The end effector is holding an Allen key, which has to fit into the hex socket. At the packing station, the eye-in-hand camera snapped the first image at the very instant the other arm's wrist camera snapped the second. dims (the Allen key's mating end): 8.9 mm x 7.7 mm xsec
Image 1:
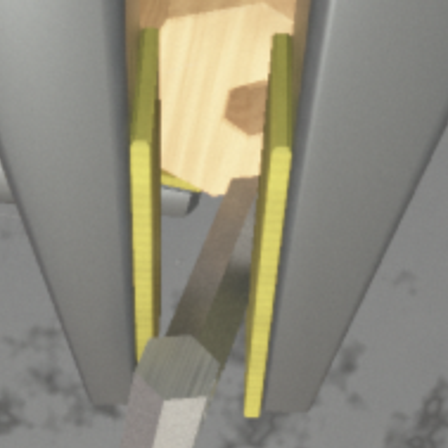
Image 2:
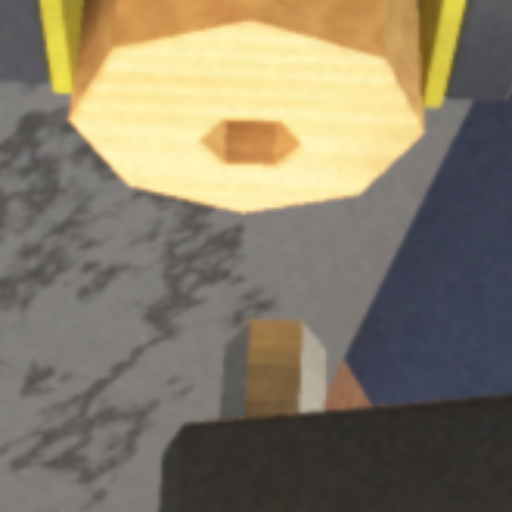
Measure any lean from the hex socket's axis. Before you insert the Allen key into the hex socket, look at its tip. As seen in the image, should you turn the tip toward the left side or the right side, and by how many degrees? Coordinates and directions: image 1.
The left side, 15 degrees
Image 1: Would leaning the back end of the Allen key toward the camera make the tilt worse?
Yes
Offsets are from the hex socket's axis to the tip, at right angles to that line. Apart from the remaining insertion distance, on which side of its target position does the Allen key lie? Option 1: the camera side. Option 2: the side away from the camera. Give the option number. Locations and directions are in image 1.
1
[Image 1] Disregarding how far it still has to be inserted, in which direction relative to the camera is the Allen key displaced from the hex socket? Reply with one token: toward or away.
toward
